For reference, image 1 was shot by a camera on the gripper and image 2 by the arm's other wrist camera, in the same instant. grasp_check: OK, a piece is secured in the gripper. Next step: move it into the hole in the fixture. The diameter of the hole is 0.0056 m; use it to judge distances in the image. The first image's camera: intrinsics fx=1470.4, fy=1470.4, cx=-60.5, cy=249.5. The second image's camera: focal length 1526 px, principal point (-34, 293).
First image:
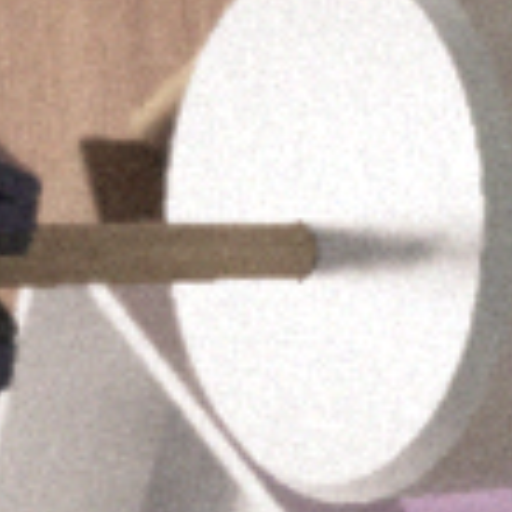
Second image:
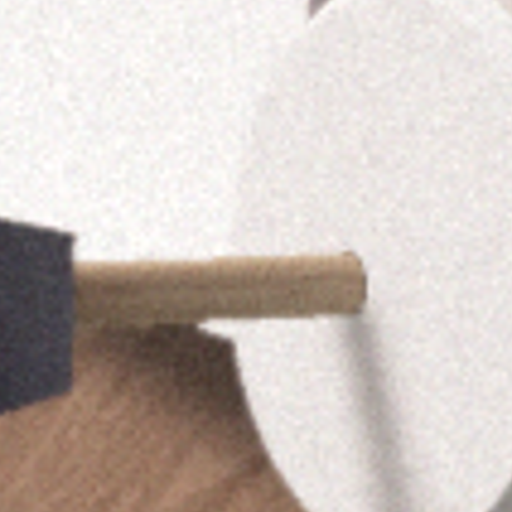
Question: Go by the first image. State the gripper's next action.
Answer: It's lined up and straight, so push it straight in.

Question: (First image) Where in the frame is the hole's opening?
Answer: (298, 250)

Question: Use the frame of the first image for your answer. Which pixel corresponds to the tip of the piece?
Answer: (297, 250)

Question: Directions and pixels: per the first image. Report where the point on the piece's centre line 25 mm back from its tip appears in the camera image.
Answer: (37, 255)

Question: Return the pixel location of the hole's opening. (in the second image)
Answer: (348, 284)

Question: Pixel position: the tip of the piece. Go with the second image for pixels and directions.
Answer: (346, 284)

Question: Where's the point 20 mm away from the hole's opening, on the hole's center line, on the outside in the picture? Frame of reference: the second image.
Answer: (130, 291)

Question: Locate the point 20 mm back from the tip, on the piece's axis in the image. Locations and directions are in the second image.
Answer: (128, 292)

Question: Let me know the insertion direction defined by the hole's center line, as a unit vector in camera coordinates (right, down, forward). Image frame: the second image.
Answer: [0.94, -0.03, 0.33]

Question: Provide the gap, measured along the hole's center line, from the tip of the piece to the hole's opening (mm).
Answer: 0.2 mm

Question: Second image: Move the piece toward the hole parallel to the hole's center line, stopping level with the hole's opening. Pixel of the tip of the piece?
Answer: (348, 284)

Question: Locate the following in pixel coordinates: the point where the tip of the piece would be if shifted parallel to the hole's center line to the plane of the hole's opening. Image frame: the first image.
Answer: (299, 250)
